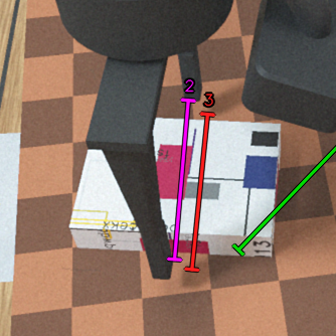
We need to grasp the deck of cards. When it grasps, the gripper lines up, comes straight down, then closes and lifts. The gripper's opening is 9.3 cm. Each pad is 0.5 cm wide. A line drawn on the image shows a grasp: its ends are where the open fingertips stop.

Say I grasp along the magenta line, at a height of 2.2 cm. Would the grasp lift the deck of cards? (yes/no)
no
